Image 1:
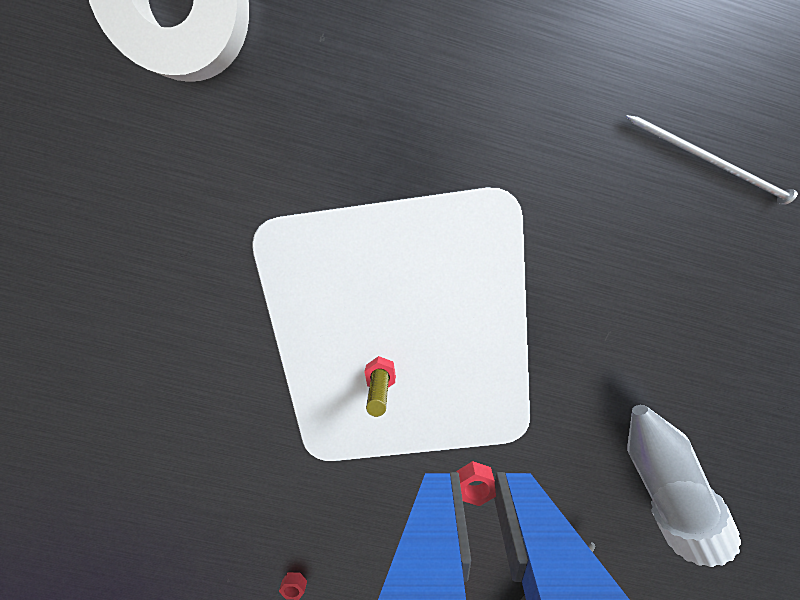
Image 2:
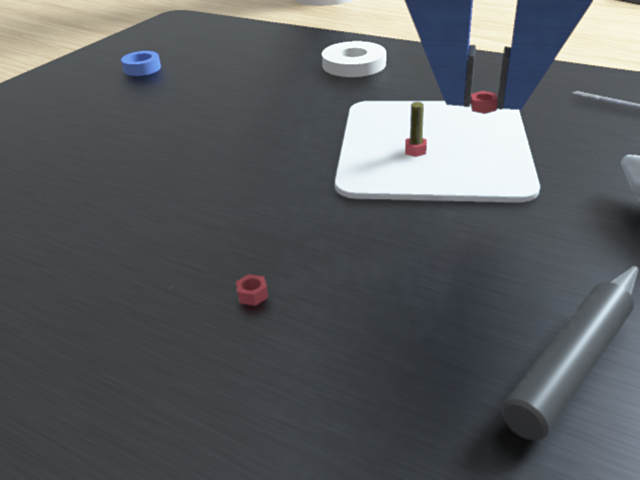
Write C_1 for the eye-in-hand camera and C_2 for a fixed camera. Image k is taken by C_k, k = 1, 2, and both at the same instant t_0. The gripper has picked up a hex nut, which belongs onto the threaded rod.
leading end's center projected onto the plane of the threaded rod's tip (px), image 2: (481, 126)
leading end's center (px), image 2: (483, 108)
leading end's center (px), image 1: (474, 476)
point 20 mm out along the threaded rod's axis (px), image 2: (419, 59)
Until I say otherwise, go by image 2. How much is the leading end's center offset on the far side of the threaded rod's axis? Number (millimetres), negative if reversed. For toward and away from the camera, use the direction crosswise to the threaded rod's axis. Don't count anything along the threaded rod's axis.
-19.0
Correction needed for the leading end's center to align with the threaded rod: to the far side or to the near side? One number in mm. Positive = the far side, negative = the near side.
19.0
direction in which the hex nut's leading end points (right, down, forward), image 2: [0.06, 0.82, 0.57]
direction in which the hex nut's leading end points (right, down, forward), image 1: [0.03, -0.32, 0.95]
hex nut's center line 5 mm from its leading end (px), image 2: (484, 96)
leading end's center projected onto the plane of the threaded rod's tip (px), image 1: (470, 457)
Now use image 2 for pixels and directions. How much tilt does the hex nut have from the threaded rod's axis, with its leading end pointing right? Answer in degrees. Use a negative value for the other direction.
1
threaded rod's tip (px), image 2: (417, 104)
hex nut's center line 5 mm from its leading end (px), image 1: (477, 490)
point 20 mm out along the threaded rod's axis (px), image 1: (369, 457)
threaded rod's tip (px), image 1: (375, 408)
